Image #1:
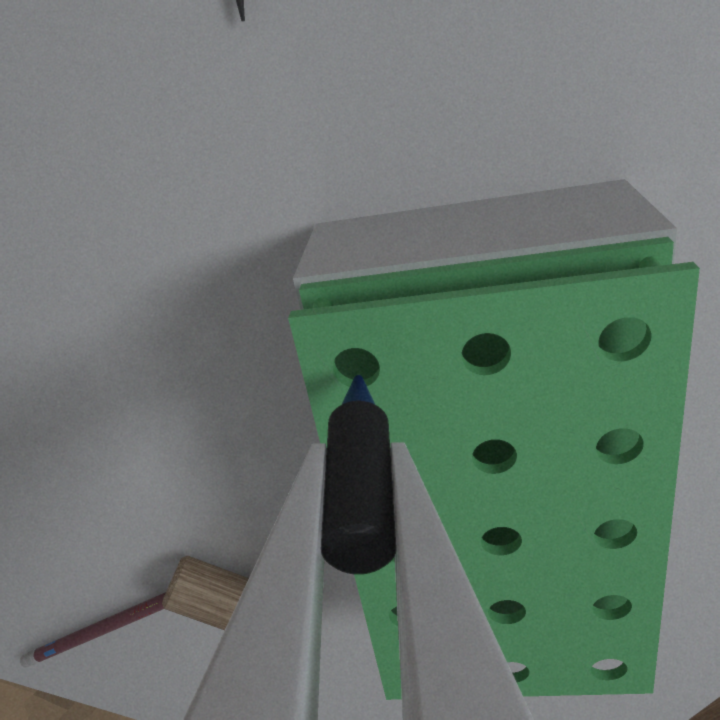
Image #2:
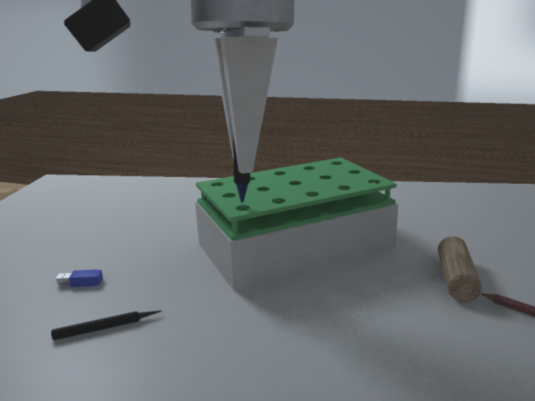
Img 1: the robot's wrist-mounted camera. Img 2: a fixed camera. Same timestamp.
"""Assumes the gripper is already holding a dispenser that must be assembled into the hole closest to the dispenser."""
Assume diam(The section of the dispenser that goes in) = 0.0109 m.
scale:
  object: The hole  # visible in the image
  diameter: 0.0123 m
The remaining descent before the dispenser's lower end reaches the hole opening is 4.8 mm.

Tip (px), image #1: (358, 378)
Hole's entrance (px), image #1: (356, 368)
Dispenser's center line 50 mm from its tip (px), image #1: (358, 538)
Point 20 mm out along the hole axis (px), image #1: (349, 414)
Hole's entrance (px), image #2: (242, 207)
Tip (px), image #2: (242, 202)
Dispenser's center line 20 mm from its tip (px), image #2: (242, 178)
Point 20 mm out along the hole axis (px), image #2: (241, 185)
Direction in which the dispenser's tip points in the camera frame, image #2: [-0.01, 0.96, 0.28]
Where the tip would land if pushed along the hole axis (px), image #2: (242, 207)
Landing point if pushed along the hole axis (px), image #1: (359, 368)
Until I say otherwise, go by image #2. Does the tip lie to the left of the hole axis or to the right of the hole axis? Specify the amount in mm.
Left, 0.2 mm
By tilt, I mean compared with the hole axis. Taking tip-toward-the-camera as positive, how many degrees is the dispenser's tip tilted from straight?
5.2 degrees
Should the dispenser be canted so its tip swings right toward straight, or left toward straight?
Right
